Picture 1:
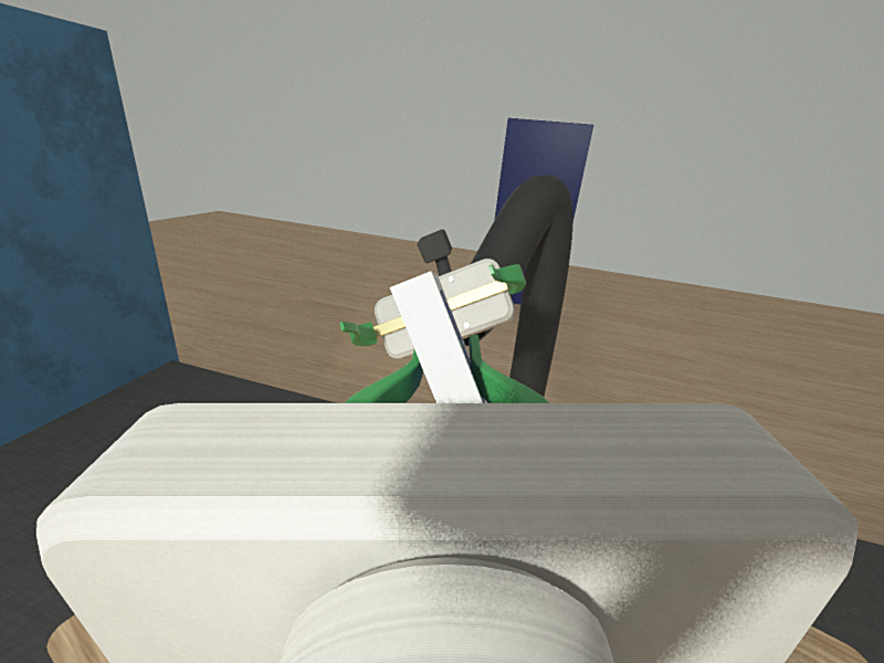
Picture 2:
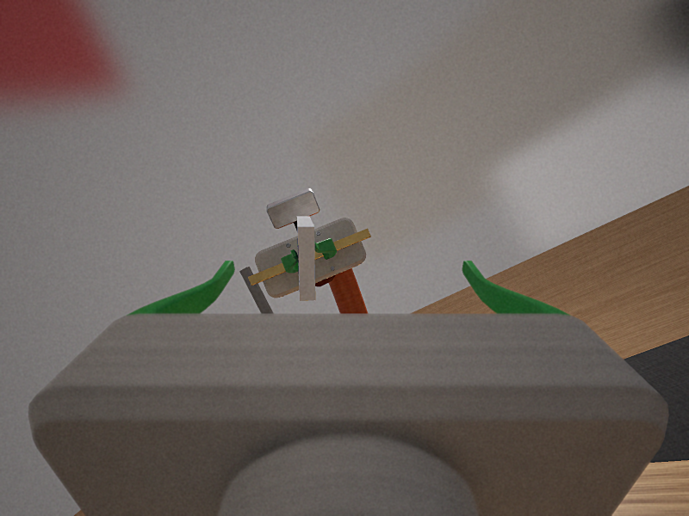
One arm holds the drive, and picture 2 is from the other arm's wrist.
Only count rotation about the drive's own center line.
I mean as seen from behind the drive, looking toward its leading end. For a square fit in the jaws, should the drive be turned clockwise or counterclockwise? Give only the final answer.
Clockwise
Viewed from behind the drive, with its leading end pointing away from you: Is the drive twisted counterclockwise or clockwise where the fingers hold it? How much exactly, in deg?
Counterclockwise, 21 degrees
